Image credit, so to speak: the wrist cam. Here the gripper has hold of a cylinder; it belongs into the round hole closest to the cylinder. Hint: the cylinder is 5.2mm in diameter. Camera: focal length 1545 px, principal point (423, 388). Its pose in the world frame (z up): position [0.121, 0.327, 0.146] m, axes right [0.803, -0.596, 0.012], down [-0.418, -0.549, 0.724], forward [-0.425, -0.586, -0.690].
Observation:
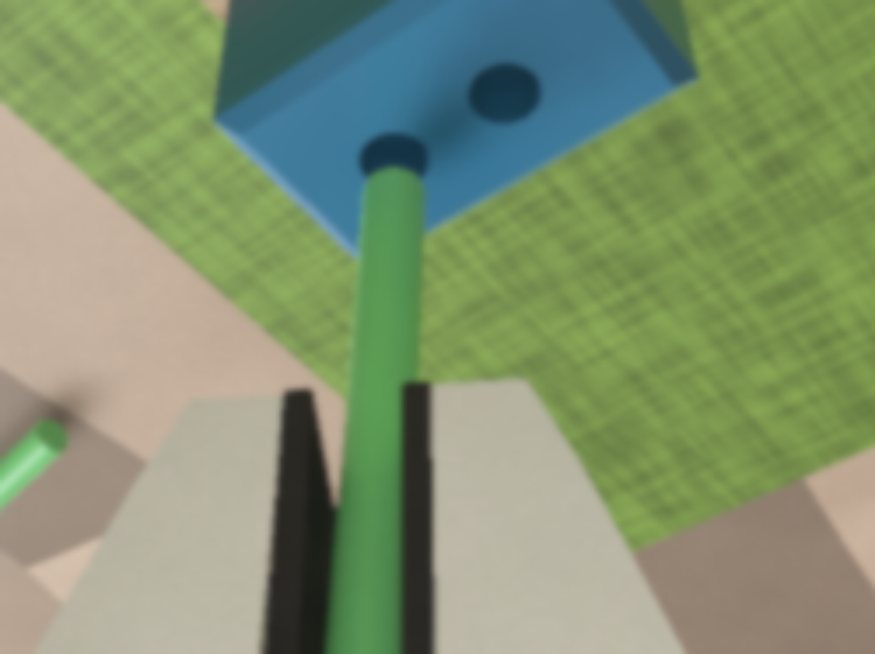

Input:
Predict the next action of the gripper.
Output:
Swing the cylinder's rear end 2° right, pivoting on its tip. Shift the cylinder 1 mm to the near side. Then push it straight in.

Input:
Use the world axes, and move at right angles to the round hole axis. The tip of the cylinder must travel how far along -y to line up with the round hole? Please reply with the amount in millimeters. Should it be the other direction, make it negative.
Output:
-1

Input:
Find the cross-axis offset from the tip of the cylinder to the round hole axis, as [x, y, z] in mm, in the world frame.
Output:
[0.6, 0.9, 0.0]

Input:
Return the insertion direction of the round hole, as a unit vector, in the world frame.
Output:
[0.00, 0.00, -1.00]
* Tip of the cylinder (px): (394, 190)
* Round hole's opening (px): (394, 161)
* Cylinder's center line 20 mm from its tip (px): (384, 362)
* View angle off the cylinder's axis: 39°
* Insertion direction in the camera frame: [-0.01, -0.72, 0.69]
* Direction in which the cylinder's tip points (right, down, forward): [0.03, -0.73, 0.69]
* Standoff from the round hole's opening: 3 mm
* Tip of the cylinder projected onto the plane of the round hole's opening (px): (395, 171)
